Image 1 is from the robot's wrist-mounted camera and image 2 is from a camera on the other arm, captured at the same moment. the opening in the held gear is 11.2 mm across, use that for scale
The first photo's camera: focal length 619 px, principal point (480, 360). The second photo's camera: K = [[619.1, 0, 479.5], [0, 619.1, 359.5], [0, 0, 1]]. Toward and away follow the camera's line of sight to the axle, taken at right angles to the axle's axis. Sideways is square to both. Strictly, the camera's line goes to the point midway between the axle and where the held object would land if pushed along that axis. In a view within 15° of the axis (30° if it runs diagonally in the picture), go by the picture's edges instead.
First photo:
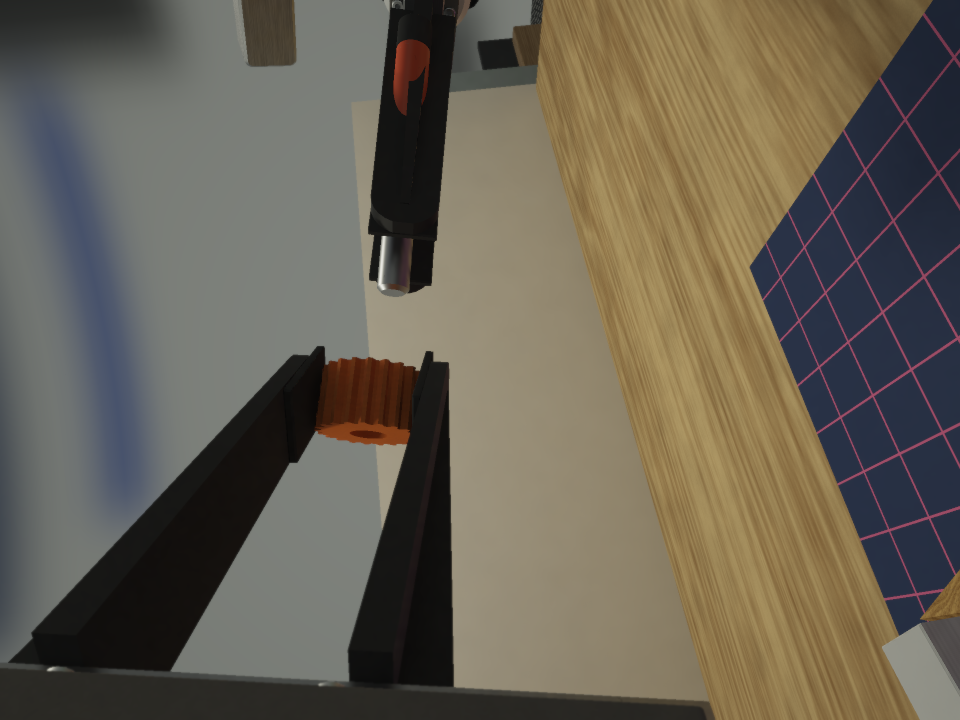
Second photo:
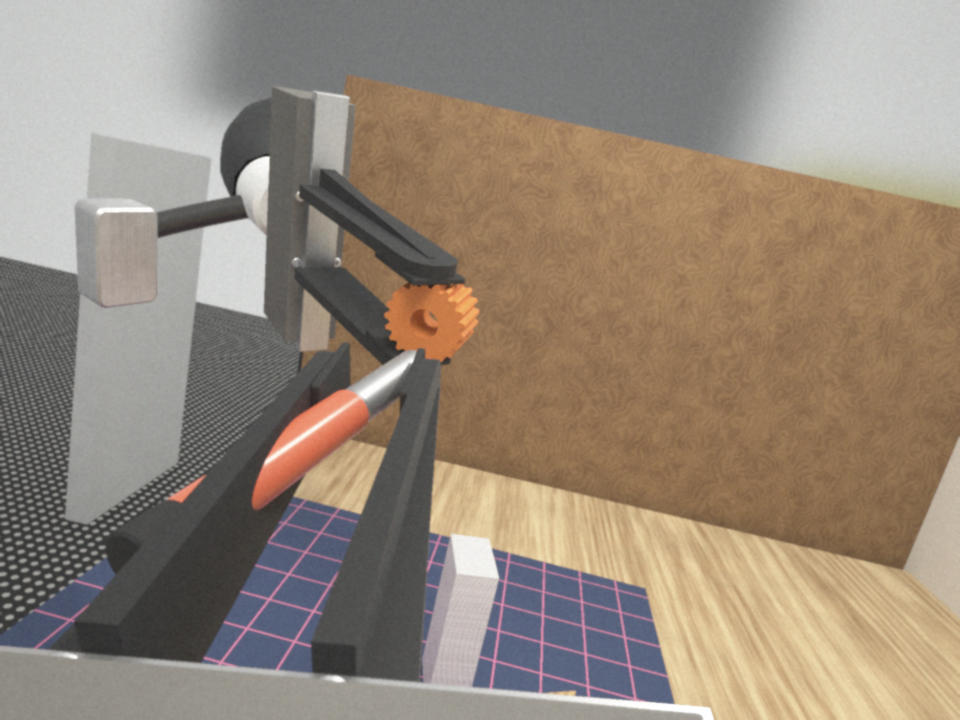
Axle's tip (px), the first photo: (392, 293)
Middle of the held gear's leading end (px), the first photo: (375, 374)
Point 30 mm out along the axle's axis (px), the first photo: (385, 379)
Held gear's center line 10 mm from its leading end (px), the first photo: (371, 405)
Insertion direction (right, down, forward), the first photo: [0.05, -0.98, 0.22]
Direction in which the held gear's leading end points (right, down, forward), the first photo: [0.05, -0.94, 0.33]
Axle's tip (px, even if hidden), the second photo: (415, 364)
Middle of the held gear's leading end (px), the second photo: (423, 323)
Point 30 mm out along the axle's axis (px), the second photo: (454, 337)
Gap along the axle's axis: 30.7 mm
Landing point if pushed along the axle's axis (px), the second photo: (381, 349)
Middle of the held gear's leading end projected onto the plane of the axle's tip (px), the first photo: (383, 279)
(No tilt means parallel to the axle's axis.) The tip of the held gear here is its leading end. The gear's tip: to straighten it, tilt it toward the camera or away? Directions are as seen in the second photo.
Away, by 4.6°.
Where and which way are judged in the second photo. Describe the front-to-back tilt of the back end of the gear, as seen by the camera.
Leaning away from the camera
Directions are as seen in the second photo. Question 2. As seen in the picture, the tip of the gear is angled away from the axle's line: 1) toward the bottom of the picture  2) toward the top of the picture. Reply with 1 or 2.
1
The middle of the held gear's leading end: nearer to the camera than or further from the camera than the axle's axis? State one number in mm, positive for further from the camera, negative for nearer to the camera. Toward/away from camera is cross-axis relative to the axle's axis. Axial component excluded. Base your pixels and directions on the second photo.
8.2
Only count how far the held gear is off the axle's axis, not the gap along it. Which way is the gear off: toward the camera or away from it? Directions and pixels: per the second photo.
Away from the camera, 8.2 mm.
